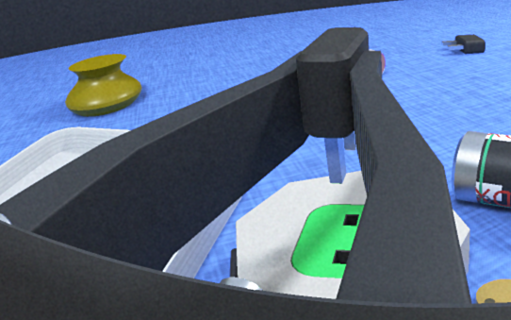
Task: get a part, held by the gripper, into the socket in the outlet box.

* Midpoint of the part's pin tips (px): [345, 162]
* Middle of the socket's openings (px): [346, 237]
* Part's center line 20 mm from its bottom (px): [340, 106]
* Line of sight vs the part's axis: 61 degrees
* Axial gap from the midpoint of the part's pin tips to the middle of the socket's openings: 29.5 mm
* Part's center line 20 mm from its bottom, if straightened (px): [340, 105]
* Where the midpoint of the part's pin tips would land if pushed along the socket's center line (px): [353, 232]

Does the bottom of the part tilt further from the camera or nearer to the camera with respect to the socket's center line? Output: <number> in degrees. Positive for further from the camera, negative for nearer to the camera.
+1

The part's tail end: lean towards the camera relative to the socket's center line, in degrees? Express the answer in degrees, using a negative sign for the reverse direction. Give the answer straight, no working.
+1

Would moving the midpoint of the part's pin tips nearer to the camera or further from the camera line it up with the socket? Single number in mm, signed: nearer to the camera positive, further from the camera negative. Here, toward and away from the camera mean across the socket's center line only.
+2.3

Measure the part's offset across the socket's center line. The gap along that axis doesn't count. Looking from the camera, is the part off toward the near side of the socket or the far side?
Far side

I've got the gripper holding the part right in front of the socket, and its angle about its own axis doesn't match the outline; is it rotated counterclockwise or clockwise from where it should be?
It's rotated 2° clockwise from where it should be.

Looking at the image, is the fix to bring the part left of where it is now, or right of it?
The fix is to bring it left.

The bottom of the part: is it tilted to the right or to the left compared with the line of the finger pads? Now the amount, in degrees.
0 degrees

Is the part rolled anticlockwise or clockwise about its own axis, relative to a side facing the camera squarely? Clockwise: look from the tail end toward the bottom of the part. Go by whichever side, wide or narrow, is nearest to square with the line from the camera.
Clockwise
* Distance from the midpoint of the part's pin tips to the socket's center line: 3.7 mm
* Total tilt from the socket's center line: 1 degree
